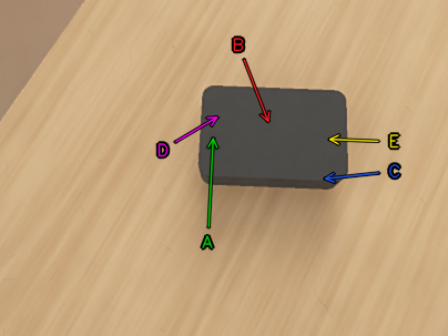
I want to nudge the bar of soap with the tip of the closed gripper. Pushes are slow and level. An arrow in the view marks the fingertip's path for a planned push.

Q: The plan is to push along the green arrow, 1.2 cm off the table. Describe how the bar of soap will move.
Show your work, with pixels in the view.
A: The push goes from (208, 227) to (213, 138).
In the view, it goes mostly up.
The center of mass is at (271, 138).
The push's line passes left of the center of mass.
Pushing up, left of the center of mass, turns it clockwise.
Answer: It slides, and turns clockwise by about 25° (seen from above).
